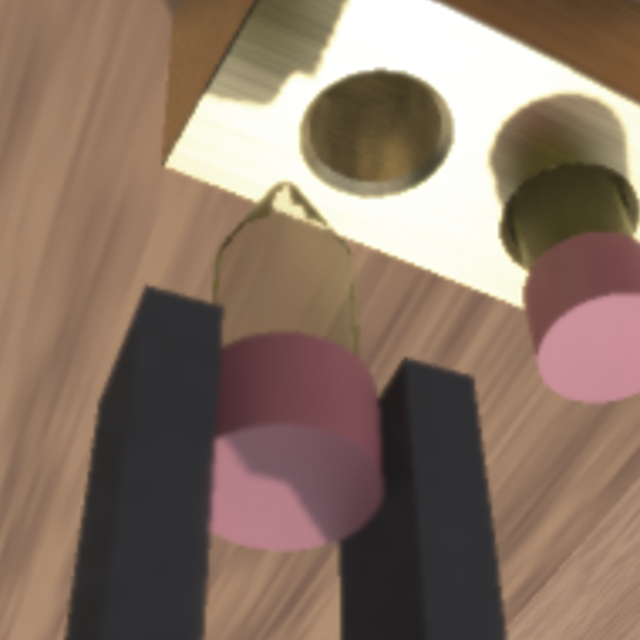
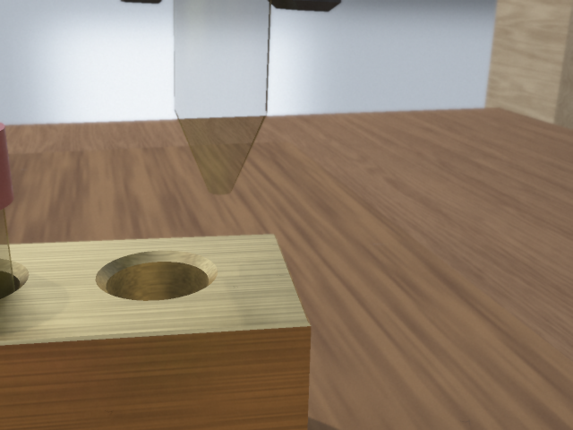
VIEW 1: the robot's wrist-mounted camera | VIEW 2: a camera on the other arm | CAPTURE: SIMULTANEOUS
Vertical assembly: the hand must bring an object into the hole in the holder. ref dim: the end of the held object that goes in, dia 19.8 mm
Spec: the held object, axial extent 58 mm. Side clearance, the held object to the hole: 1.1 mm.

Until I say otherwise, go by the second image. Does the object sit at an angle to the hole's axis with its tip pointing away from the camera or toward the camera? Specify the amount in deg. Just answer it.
toward, 1.2 degrees
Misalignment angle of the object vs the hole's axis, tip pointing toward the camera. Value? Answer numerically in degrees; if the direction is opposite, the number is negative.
1.2
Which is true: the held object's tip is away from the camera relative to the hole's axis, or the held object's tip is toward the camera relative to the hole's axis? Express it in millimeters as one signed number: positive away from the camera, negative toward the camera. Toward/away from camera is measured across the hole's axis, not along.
6.8
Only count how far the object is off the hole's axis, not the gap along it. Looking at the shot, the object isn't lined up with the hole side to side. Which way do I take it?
Left
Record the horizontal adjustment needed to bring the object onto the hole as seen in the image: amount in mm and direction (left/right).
14.1 mm left
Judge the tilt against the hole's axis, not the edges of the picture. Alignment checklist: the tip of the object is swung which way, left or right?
left
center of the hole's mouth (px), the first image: [376, 135]
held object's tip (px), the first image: [284, 193]
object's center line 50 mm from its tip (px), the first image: [282, 443]
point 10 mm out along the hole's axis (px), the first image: [382, 171]
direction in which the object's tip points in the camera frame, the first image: [0.04, -0.70, 0.72]
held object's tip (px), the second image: [219, 191]
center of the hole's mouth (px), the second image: [157, 273]
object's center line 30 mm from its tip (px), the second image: [221, 53]
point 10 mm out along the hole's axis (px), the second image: [155, 230]
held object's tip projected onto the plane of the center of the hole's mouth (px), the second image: [220, 258]
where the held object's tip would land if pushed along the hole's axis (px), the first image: [281, 134]
